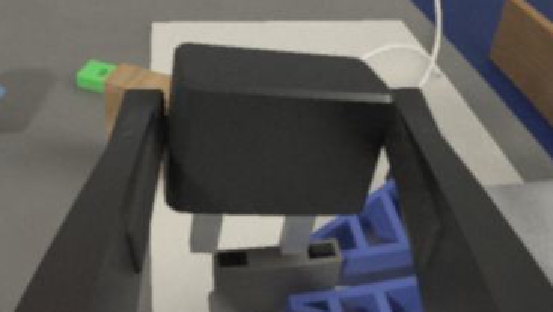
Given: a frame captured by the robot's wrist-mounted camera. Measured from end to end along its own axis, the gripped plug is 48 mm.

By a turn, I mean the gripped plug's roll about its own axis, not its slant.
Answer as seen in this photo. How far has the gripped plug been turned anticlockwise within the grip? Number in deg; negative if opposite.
9

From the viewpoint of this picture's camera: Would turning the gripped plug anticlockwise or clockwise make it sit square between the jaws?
clockwise

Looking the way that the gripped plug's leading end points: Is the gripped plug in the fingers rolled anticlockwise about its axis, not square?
yes
